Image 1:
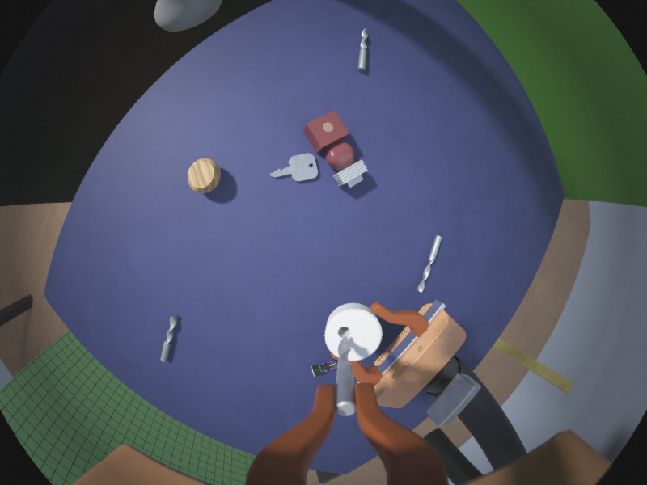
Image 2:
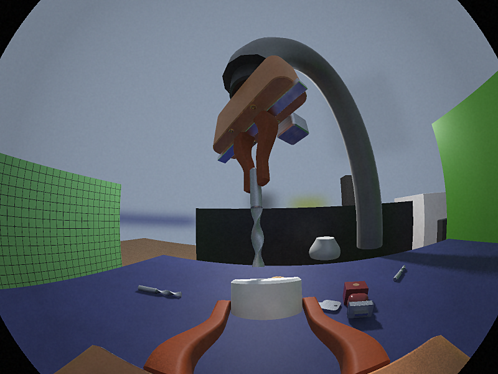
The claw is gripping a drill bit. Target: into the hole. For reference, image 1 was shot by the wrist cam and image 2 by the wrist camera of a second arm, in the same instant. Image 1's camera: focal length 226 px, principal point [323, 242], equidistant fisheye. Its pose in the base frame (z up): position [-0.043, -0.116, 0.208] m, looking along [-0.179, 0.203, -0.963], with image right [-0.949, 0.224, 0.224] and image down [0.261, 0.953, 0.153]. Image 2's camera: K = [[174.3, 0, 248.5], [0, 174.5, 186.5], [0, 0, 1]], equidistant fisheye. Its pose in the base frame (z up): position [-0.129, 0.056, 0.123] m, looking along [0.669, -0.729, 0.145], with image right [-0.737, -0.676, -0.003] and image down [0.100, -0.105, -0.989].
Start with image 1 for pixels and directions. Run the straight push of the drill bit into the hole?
Not yet. Shift the drill bit 4 mm toward the viewer. Then guide it straight in.
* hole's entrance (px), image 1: [344, 332]
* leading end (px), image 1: [344, 341]
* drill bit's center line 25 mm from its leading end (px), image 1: [344, 359]
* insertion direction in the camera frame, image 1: [0.07, 0.03, 1.00]
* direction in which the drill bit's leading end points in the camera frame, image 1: [0.08, 0.02, 1.00]
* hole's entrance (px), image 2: [263, 279]
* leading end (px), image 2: [258, 267]
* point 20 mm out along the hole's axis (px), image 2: [262, 247]
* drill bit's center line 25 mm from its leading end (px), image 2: [257, 227]
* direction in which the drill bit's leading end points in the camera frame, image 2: [0.02, 0.88, -0.48]
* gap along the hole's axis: 8 mm
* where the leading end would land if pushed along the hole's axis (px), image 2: [258, 279]
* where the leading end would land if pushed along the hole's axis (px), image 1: [344, 337]

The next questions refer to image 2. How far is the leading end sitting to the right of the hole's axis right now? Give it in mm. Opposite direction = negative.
-3
